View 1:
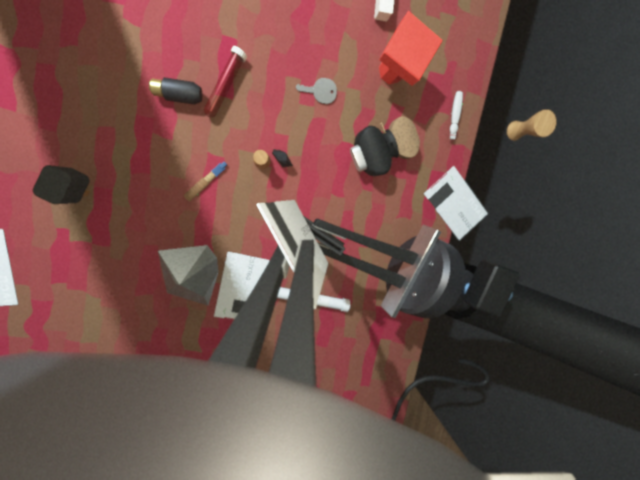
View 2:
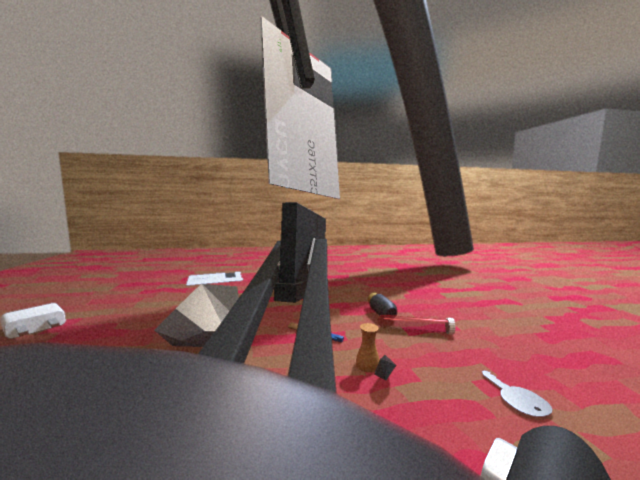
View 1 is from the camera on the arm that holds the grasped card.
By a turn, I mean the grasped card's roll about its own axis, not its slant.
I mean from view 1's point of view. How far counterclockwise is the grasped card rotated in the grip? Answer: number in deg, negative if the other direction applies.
24
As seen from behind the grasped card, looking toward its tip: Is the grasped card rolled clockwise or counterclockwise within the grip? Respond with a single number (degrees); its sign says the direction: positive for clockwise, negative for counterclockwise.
-24
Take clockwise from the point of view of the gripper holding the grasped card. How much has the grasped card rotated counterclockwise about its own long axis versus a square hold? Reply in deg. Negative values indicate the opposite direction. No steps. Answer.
24
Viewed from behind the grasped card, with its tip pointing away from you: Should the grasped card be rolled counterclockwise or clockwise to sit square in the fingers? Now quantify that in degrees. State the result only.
24° clockwise
